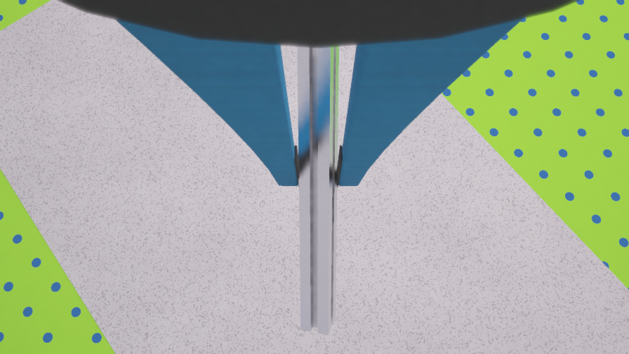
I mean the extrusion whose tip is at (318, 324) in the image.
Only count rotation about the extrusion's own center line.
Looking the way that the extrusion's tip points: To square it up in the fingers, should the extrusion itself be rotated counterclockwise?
Yes
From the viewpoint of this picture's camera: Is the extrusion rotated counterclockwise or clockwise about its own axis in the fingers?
Clockwise
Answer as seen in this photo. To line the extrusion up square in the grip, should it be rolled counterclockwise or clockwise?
Counterclockwise
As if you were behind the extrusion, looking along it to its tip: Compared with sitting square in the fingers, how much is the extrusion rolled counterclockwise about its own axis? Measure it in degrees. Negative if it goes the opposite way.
-16.9
